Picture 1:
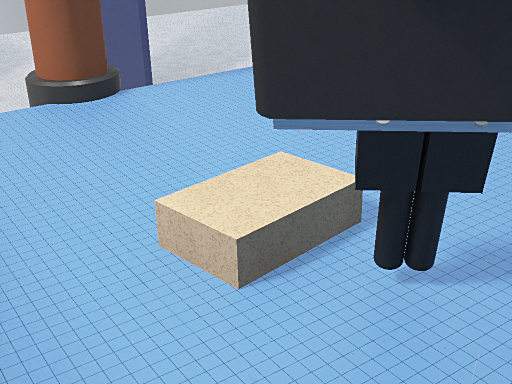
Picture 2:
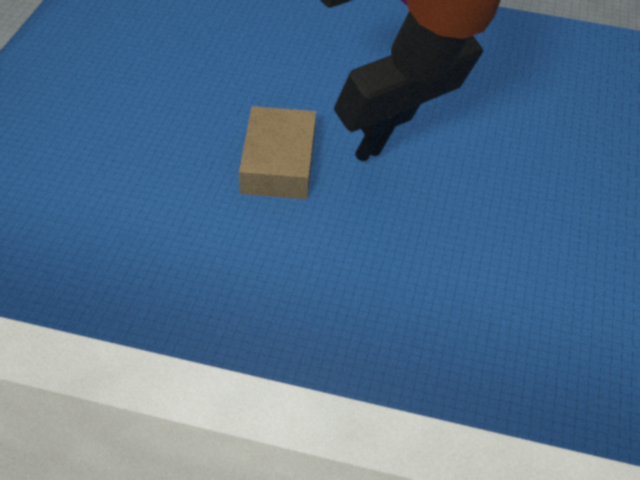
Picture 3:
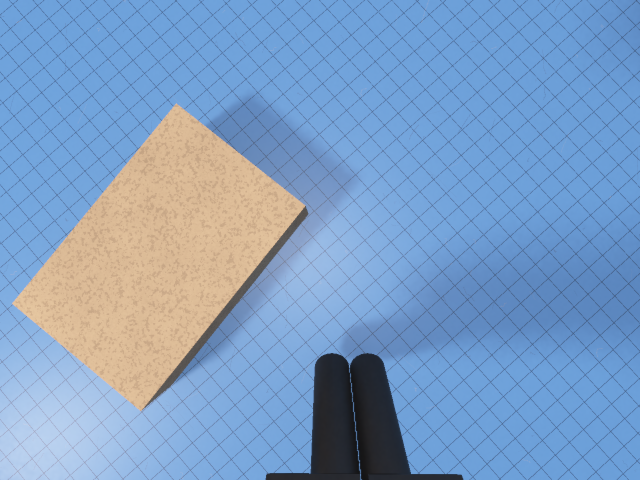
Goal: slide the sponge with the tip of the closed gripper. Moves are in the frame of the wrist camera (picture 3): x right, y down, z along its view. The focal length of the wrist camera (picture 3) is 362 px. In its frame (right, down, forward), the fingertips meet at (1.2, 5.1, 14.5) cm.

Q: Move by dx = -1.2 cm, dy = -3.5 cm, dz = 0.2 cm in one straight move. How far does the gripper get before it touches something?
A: All the way
